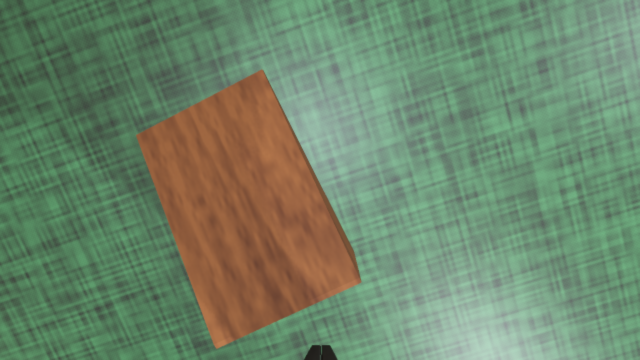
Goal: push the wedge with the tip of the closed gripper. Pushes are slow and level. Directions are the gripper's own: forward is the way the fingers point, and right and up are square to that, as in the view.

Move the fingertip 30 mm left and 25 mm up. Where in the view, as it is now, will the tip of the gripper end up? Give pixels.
[246, 299]

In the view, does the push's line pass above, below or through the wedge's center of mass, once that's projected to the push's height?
Below it

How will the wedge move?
It slides, and turns clockwise by about 15° (seen from above).
